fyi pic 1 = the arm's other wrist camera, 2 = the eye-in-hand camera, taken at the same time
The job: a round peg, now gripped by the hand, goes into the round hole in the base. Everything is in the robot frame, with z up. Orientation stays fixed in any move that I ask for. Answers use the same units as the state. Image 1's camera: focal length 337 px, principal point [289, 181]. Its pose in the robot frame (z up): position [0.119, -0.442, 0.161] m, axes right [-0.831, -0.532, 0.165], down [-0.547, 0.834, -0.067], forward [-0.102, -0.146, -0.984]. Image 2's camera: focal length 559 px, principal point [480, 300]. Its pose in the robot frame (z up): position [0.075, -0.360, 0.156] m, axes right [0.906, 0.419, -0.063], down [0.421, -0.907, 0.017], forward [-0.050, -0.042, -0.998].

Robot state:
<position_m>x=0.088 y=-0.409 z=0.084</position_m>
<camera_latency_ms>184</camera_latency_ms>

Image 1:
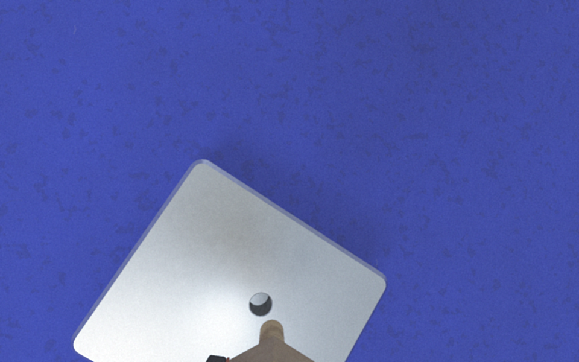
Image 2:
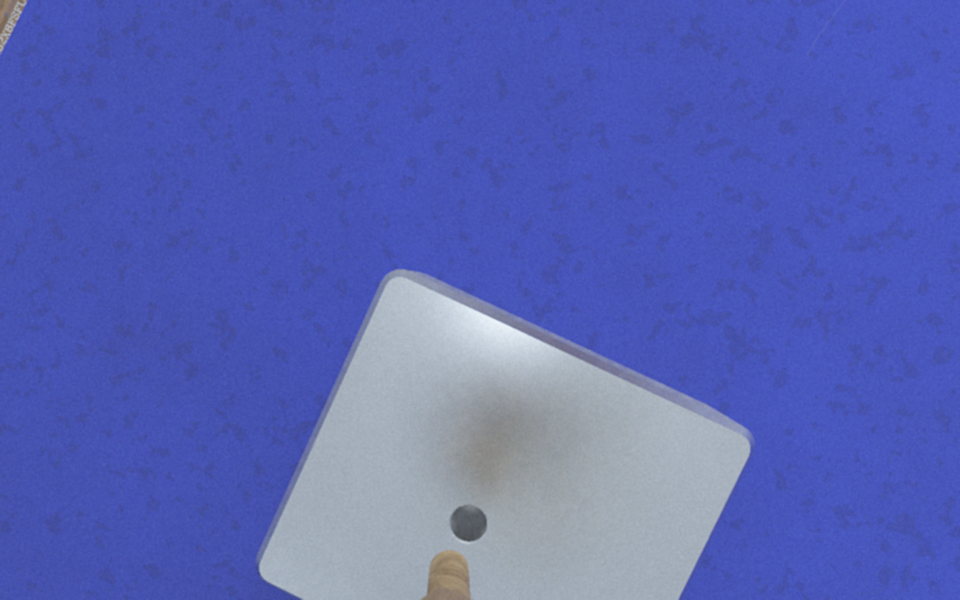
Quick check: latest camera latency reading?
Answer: 184 ms
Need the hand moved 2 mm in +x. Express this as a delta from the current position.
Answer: x=0.002 y=0.000 z=0.000
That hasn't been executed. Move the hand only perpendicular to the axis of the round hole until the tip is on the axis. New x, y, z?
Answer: x=0.090 y=-0.409 z=0.084
